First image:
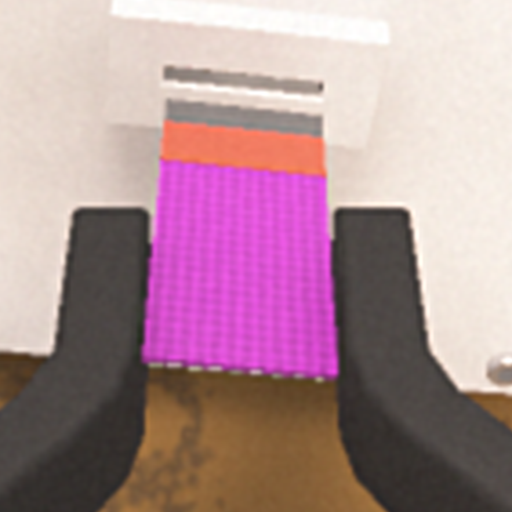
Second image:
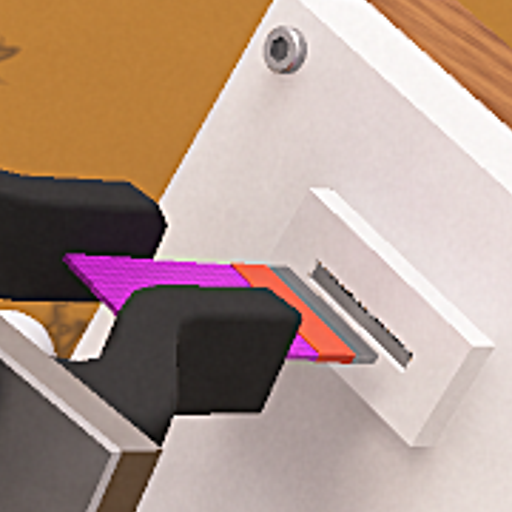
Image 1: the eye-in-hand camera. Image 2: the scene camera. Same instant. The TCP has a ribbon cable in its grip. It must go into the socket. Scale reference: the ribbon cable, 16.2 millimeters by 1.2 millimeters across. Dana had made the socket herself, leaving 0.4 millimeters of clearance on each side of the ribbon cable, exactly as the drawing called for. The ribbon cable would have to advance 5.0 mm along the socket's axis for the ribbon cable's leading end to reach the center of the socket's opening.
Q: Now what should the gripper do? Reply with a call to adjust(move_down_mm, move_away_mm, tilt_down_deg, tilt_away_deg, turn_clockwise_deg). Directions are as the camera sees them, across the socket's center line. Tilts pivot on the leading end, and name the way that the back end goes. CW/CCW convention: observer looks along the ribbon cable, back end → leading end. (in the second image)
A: adjust(-0.1, 0.1, 1, 0, 0)
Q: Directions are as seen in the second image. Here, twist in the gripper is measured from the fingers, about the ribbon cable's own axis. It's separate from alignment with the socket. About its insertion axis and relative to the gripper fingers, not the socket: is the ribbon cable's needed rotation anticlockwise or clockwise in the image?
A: anticlockwise
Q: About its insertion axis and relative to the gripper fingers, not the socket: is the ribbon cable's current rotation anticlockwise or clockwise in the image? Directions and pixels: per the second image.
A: clockwise
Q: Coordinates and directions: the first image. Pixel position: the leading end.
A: (243, 111)
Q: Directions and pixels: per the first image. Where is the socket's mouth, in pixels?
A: (243, 83)
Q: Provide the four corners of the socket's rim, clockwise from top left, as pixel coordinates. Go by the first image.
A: (164, 67), (323, 84), (320, 99), (162, 82)
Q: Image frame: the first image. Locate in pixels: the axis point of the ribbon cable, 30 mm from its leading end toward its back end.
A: (241, 317)
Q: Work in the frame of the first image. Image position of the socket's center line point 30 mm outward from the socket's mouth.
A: (242, 279)
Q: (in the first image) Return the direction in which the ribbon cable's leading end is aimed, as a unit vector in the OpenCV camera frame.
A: [0.00, -0.66, 0.75]
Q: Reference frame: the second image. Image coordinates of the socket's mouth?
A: (359, 315)
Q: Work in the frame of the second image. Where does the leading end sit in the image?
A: (331, 315)
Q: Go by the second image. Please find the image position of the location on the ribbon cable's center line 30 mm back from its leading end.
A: (147, 305)
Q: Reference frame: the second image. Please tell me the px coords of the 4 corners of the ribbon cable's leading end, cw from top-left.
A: (289, 266), (378, 356), (373, 364), (284, 275)
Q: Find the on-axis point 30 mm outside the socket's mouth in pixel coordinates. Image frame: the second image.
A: (178, 309)
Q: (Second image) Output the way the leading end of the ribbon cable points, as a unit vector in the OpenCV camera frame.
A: [0.69, 0.08, 0.72]
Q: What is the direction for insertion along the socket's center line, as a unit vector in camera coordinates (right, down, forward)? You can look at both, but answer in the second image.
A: [0.69, 0.07, 0.72]
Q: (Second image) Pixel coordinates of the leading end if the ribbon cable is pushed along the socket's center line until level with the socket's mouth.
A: (359, 316)
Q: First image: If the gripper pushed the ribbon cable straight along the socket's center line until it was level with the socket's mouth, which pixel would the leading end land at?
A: (244, 83)
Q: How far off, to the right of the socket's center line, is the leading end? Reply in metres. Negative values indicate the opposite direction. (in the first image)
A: +0.0001
